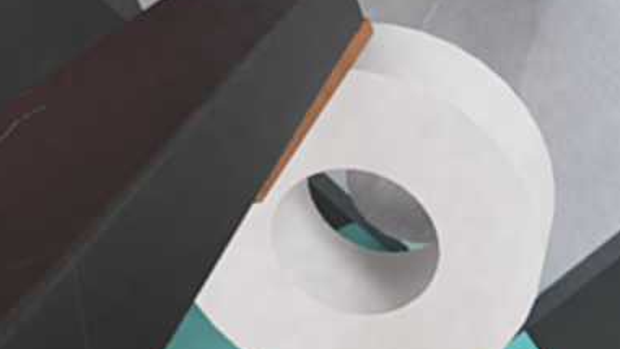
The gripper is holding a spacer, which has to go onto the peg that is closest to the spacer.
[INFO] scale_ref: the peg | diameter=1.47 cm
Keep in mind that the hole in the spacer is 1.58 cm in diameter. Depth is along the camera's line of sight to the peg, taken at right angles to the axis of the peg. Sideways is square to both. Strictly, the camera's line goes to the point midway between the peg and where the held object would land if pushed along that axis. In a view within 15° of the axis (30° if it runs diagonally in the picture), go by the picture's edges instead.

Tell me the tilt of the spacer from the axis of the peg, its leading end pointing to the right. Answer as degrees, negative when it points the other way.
0

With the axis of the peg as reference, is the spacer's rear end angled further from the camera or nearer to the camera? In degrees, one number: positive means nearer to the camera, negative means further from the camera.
0

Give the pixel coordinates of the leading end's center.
(384, 185)

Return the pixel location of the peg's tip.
(416, 182)

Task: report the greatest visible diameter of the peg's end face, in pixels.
144 px

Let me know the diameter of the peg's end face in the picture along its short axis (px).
122 px

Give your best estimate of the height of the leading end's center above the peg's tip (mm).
1.9 mm

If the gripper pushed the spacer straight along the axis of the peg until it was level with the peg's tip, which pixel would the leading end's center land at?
(388, 177)
